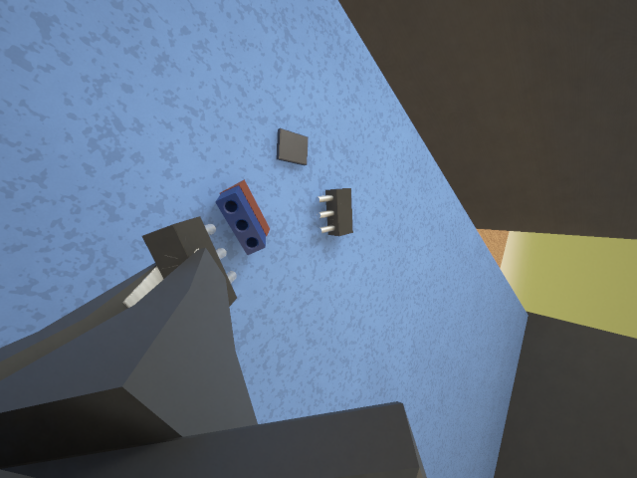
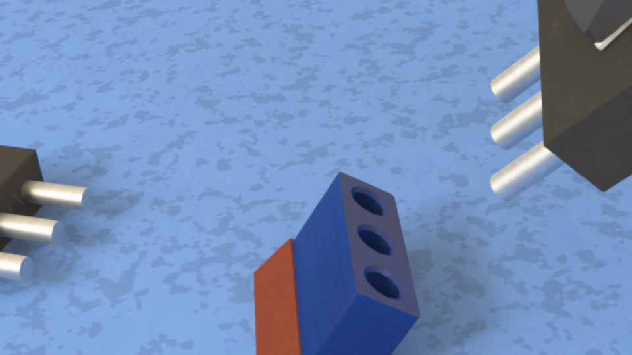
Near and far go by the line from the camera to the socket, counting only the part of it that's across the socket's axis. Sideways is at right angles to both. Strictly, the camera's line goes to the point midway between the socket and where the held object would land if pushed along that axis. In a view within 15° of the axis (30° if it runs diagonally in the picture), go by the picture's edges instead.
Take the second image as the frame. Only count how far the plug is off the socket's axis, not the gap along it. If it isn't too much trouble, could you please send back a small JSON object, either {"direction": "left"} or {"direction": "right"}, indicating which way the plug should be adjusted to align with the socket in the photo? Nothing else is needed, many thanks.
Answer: {"direction": "left"}
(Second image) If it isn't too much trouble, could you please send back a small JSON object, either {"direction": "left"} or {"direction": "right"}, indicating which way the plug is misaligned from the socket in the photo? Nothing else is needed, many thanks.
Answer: {"direction": "right"}
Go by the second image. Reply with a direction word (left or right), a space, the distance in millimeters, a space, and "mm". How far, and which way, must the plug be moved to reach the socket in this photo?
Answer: left 6.9 mm
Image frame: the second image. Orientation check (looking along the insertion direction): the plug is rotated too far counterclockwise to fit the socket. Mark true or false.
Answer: False
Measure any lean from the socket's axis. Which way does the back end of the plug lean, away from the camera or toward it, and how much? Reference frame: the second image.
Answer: Toward the camera, 9 degrees.
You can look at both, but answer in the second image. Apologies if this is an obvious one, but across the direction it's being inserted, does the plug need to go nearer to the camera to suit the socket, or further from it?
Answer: nearer
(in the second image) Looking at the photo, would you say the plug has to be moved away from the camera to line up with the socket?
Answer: No
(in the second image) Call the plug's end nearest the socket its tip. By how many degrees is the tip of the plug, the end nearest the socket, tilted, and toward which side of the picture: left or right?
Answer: 16° to the left
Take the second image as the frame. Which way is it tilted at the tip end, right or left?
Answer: left
